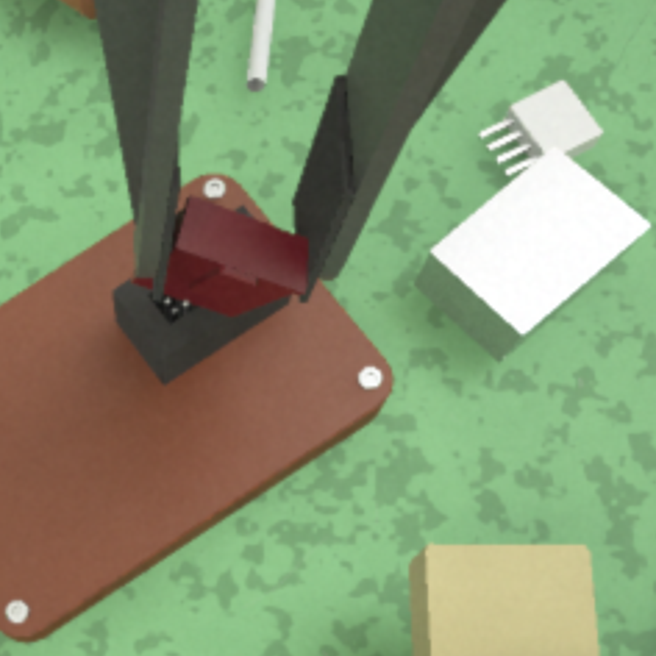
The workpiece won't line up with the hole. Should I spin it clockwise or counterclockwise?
Spin it 48° counterclockwise.

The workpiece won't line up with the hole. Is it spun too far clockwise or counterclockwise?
It's spun 48° too far clockwise.

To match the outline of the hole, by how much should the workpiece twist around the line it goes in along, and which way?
Anticlockwise, 48°.

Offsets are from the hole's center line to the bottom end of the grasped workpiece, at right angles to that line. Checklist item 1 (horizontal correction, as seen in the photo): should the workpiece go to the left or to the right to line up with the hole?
Right

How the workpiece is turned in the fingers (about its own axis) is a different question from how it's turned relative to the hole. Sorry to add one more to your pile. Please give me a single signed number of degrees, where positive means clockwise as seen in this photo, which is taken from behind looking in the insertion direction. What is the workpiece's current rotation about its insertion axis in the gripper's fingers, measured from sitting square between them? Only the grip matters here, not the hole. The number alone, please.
15

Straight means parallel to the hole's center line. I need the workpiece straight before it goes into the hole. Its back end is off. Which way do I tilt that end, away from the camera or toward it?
Away from the camera.

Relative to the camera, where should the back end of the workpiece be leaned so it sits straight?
Away from the camera

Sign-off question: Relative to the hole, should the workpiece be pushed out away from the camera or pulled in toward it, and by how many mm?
Out away from the camera, 4 mm

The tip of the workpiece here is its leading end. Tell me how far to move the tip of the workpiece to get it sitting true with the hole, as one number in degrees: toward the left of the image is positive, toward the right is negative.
-19°

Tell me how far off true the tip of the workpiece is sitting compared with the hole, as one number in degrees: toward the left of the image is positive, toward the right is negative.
19°

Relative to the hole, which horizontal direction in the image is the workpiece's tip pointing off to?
Left
